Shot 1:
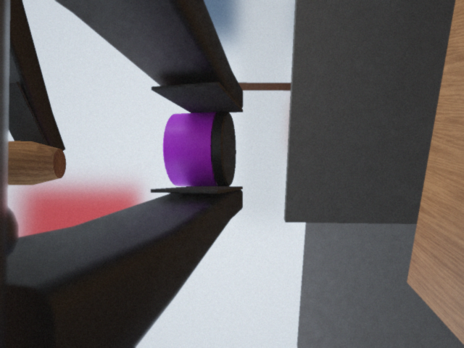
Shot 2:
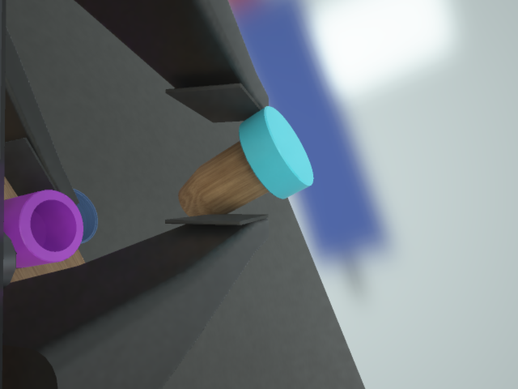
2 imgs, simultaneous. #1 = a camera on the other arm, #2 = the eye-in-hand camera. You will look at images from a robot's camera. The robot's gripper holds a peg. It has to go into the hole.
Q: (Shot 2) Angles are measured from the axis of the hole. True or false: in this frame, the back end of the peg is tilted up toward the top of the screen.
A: True
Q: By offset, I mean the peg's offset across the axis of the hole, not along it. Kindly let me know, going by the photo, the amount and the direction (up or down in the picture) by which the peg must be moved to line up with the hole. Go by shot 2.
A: Up, 2 mm
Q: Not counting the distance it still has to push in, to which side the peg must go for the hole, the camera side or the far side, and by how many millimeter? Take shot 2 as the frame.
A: To the camera side, 7 mm.
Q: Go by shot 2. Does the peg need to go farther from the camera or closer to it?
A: Closer to the camera, by 7 mm.
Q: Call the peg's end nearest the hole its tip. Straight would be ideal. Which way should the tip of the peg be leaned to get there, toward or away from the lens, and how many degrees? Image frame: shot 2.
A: Toward the lens, 8°
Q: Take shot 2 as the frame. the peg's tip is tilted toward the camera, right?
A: no
